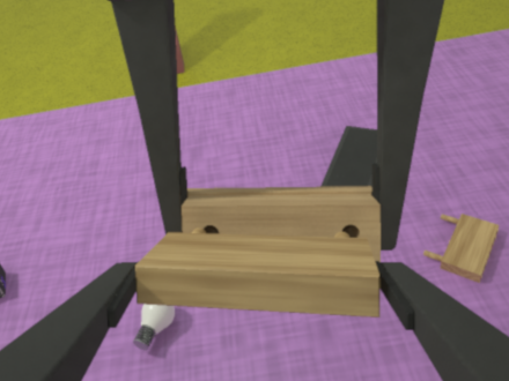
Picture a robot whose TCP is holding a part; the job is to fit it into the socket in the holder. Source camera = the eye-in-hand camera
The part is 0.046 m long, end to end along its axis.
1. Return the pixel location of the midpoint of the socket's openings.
(279, 233)

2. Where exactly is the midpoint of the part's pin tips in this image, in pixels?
(268, 236)

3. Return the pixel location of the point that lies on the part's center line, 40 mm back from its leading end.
(255, 281)

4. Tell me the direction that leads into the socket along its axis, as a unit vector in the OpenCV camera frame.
[0.11, -0.07, 0.99]

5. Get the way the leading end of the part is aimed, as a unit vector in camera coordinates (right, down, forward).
[0.19, -0.07, 0.98]

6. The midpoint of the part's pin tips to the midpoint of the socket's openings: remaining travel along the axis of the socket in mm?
4 mm

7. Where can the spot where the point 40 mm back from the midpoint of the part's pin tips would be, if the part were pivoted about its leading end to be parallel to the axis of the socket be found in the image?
(268, 283)

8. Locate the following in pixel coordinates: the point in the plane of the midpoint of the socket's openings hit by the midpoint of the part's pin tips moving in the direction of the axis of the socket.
(268, 233)

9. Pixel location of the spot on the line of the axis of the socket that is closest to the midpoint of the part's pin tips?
(279, 236)

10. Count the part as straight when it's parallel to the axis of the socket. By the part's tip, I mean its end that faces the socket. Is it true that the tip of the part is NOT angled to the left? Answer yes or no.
yes

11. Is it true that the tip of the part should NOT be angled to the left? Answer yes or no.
no
